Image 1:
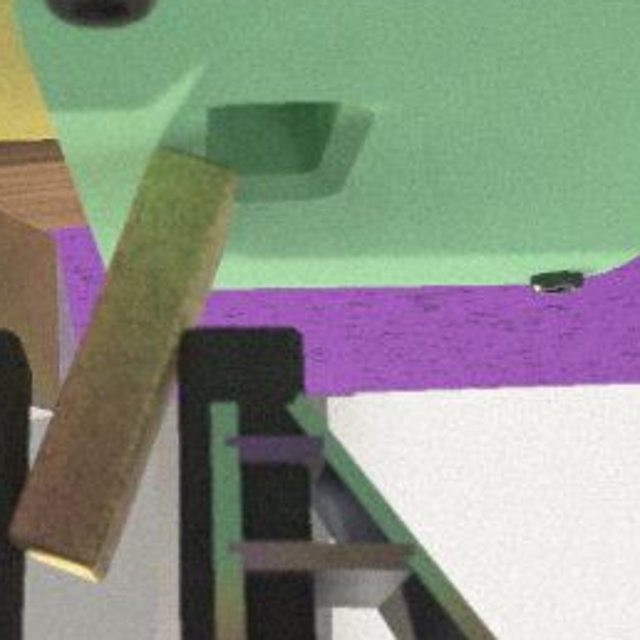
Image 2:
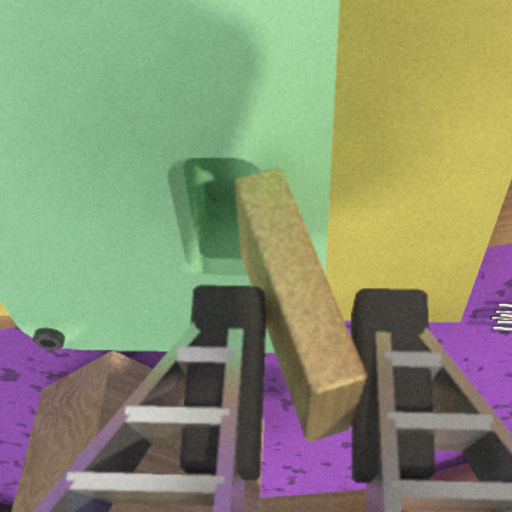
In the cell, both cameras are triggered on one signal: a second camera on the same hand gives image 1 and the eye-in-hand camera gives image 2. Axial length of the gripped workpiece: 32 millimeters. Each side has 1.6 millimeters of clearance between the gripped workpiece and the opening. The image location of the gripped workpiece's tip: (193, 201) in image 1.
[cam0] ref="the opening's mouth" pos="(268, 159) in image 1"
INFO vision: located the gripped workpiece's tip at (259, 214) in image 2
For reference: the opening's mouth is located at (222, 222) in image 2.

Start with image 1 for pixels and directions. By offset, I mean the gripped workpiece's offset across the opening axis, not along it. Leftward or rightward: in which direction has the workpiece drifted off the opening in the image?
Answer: Leftward
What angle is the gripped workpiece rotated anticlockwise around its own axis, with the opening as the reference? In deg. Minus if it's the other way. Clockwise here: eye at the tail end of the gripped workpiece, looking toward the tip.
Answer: -1
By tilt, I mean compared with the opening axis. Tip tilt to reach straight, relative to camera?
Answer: 7° toward the camera.
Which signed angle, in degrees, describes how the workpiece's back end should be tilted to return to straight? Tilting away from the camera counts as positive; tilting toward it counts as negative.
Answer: +7°
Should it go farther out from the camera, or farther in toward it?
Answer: Farther in toward the camera, 4.3 mm.
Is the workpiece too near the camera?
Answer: No
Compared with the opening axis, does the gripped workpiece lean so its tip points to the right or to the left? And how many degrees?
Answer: right, 20 degrees
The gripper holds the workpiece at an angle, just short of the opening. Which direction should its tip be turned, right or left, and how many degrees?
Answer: Left, 20 degrees
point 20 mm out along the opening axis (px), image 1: (272, 405)
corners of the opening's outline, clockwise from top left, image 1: (208, 113), (350, 109), (317, 195), (205, 197)
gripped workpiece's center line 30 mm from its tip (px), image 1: (69, 534)
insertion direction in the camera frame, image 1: [0.00, -0.99, 0.12]
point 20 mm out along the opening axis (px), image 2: (211, 332)
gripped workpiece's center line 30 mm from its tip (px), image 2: (328, 396)
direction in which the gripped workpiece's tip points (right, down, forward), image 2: [-0.32, -0.85, 0.43]
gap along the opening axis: 0.0022 m
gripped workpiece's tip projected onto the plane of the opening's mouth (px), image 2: (260, 203)
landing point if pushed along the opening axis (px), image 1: (193, 176)
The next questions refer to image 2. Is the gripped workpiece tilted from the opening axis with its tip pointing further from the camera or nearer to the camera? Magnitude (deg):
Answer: nearer, 4 degrees
